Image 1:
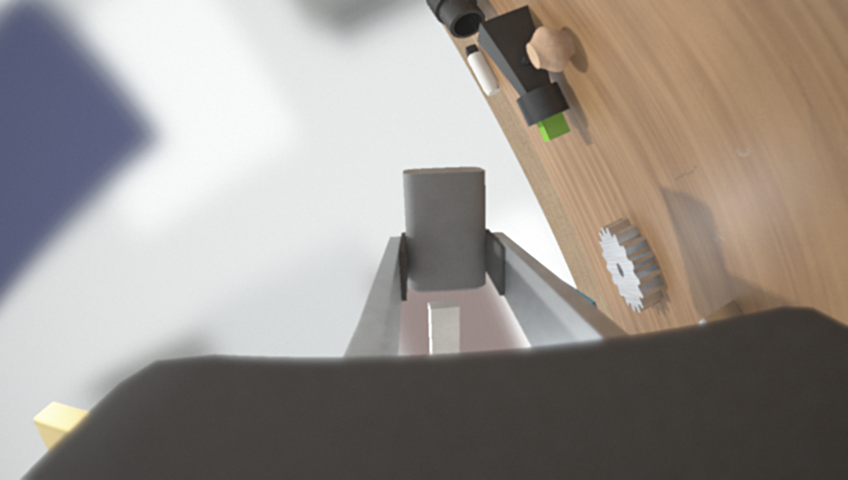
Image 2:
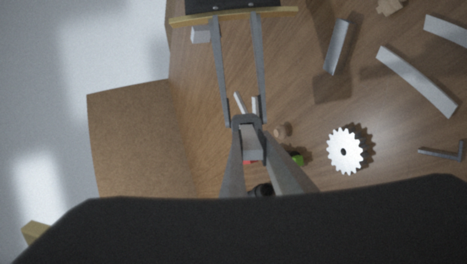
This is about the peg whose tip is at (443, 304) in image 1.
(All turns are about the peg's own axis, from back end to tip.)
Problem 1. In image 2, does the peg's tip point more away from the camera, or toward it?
away
